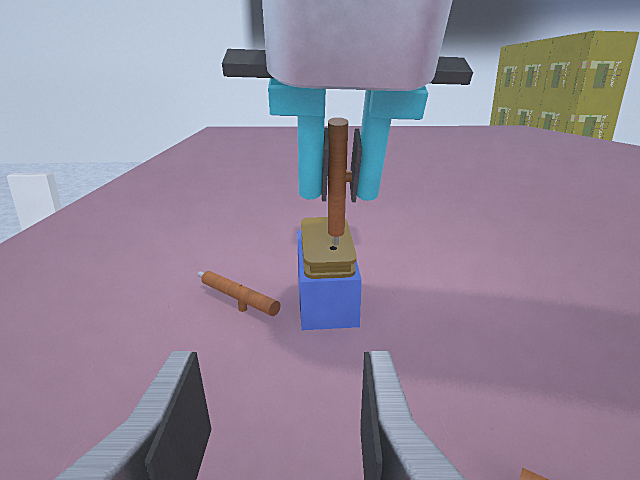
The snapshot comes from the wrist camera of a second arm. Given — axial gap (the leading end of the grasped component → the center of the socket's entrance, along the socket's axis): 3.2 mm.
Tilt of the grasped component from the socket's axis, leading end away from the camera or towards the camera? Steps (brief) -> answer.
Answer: If it were straight, the grasped component would be seen about 57° from end-on
It's seen about 50° from end-on
Its rear end leans 57 - 50 = 7° towards the camera, so its leading end points away from the camera
Answer: Away
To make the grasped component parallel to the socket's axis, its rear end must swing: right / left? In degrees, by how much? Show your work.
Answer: Leading end at (335, 243)
50 mm back along its center line: (337, 167)
If it were straight, that would be at (339, 162)
The difference has a component of 2.0 px left
At about 1.96 px/mm, that's 2.0 / 1.96 = 1.0 mm
Its rear end leans asin(1.0 / 50) = 1° that way, so its leading end points right
Answer: Right, 1°
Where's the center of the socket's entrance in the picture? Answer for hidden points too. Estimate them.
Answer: (333, 248)
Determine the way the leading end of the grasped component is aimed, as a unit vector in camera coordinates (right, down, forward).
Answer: [0.00, 0.78, 0.63]
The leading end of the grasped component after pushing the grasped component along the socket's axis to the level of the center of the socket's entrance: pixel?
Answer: (335, 248)
